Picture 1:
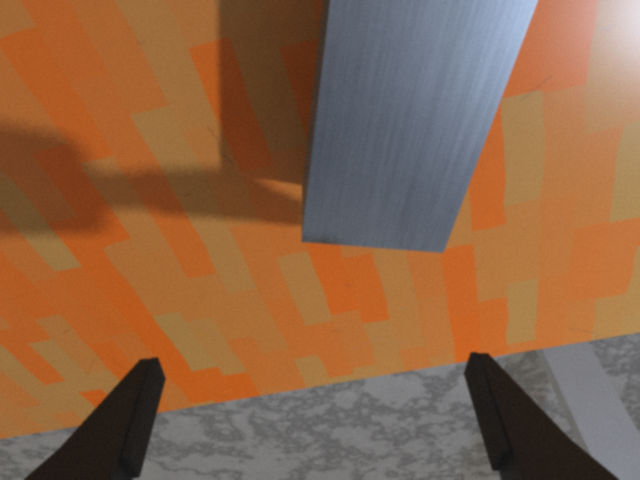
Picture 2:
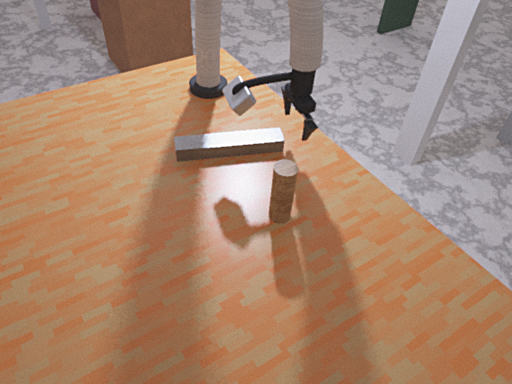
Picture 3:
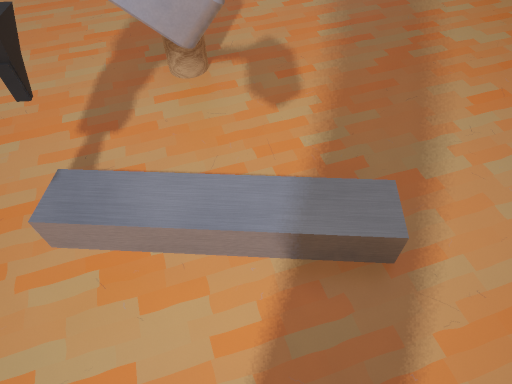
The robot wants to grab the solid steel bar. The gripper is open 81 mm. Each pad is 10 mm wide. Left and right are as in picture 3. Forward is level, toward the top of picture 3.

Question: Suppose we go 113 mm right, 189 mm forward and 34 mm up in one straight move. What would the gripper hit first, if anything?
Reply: The cylinder
